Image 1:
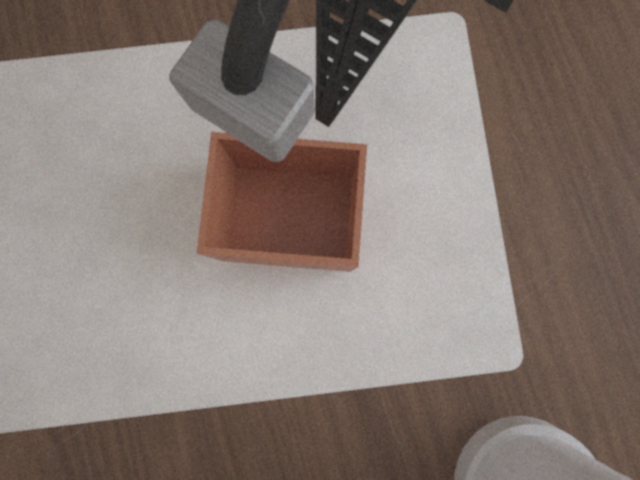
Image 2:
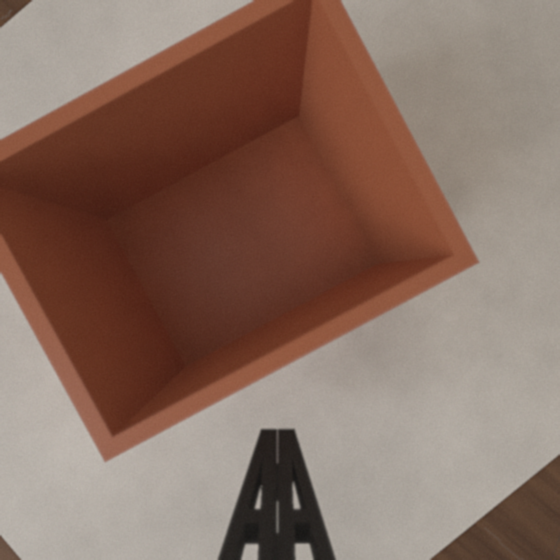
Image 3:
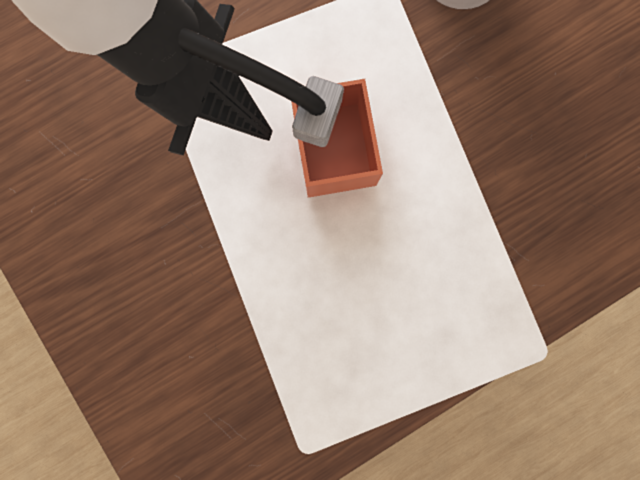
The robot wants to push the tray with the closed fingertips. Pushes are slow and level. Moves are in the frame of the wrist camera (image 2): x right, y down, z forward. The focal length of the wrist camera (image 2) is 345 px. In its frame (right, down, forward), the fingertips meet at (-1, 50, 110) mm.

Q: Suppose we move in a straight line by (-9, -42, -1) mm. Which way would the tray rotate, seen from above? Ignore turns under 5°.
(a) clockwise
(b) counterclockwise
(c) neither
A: c

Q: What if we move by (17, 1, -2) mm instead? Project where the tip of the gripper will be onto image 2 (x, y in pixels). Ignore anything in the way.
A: (331, 441)

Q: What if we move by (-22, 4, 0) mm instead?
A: (208, 451)
